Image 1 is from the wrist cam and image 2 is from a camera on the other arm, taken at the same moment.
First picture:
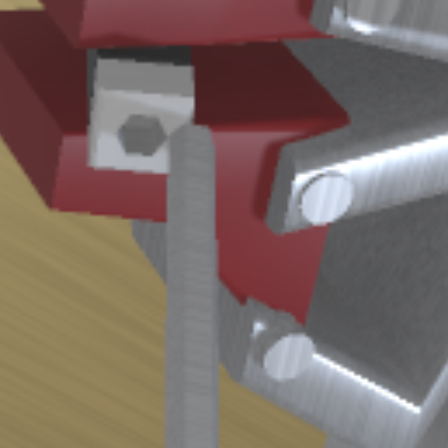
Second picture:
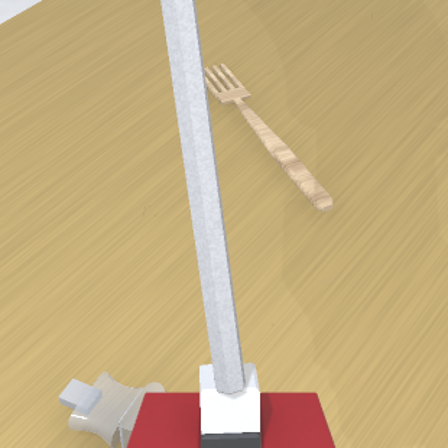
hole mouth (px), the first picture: (141, 135)
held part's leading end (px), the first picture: (191, 139)
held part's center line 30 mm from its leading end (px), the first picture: (192, 422)
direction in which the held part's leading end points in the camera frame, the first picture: [0.01, -0.61, 0.79]
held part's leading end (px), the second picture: (231, 388)
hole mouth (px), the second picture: (228, 375)
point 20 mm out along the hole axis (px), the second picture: (225, 202)
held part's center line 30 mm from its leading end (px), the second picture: (193, 112)
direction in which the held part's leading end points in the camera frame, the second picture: [0.12, 0.96, 0.27]
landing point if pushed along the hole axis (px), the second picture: (231, 390)
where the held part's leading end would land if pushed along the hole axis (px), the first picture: (191, 138)
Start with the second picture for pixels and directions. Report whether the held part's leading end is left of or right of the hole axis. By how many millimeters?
right, 0.3 mm
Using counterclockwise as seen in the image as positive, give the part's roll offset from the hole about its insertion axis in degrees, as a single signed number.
-9.0
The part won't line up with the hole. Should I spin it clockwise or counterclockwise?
Spin it 9.0° counterclockwise.
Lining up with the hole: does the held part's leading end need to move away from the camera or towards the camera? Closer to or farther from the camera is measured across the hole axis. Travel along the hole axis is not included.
away
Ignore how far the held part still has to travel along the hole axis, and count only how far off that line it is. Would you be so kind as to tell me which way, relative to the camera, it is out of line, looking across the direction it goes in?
Toward the camera
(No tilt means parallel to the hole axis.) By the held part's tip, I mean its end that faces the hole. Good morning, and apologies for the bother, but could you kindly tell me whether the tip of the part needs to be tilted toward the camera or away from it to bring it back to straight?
Away
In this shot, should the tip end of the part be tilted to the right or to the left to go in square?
It should be tilted to the left.
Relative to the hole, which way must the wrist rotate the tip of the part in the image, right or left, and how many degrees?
Left, 6.2 degrees
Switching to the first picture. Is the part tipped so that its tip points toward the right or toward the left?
Its tip points toward the right.
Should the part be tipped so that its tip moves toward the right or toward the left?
Its tip should move toward the left.
